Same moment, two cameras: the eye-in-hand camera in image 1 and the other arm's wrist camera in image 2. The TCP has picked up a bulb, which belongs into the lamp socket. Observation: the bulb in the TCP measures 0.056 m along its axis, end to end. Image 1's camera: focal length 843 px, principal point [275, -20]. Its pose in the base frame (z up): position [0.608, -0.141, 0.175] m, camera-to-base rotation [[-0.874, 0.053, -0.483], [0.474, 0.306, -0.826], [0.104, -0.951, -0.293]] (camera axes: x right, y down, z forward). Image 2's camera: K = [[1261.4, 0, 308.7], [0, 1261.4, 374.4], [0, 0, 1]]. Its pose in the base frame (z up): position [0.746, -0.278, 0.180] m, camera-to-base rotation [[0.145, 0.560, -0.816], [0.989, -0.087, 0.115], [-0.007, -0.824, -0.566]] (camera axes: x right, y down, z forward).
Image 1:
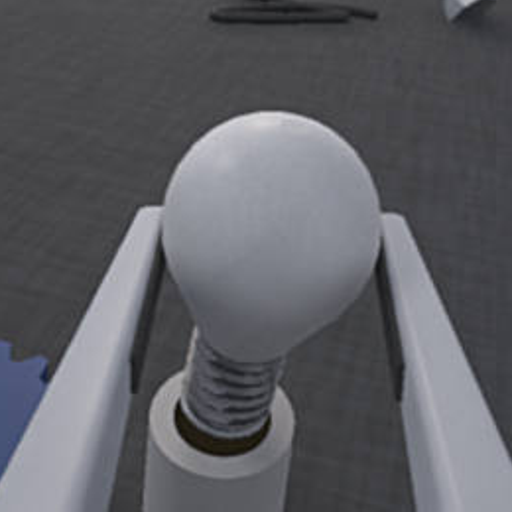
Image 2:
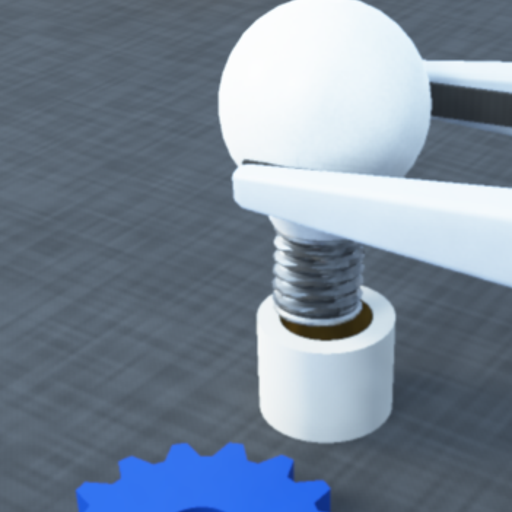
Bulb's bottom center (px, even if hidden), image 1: [224, 403]
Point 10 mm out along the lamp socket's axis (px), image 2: [326, 268]

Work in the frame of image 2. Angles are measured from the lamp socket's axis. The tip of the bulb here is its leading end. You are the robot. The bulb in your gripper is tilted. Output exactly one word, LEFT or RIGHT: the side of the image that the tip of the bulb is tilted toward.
LEFT

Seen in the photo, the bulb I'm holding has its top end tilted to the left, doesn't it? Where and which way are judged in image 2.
No

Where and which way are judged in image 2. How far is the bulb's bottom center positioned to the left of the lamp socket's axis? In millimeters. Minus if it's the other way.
1.8

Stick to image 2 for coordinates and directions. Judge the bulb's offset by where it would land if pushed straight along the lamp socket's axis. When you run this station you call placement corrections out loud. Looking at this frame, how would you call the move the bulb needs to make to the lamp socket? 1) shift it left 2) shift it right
2
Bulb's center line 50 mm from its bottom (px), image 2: [327, 38]
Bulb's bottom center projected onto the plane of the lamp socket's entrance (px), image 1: [223, 407]
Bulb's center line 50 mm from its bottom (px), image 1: [287, 162]
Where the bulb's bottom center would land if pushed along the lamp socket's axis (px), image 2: [316, 313]
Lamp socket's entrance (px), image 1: [222, 416]
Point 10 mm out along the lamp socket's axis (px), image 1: [227, 370]

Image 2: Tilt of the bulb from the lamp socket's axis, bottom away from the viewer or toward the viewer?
Toward

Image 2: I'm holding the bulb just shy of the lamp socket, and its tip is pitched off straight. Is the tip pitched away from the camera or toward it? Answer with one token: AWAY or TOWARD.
TOWARD
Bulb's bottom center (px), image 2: [316, 308]

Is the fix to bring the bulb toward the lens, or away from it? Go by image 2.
Toward the lens, 0.7 mm.

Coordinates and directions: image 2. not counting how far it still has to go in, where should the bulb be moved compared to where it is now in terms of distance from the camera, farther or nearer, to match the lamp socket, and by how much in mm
nearer, 0.7 mm
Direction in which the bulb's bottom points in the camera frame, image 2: [-0.03, 0.88, 0.47]
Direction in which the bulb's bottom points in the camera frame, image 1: [-0.22, 0.93, 0.29]
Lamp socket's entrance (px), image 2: [326, 315]
